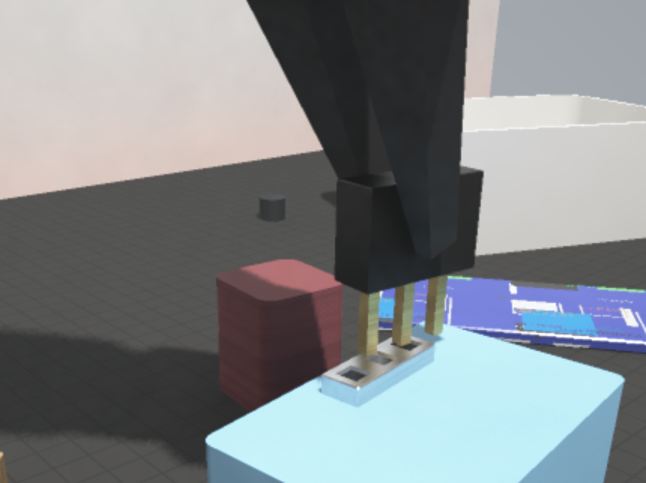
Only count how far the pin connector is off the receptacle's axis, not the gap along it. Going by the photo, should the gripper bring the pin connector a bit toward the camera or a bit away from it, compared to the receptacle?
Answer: A bit toward the camera, 10.6 mm.

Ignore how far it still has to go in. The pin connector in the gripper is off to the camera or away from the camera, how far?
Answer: Away from the camera, 10.6 mm.

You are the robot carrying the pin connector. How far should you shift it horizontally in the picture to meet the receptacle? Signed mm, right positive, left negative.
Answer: -5.0 mm

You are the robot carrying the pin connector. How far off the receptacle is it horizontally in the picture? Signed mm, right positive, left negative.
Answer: +5.0 mm

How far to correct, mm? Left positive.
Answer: 5.0 mm

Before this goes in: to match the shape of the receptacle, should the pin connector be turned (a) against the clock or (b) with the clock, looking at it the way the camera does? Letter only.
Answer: a
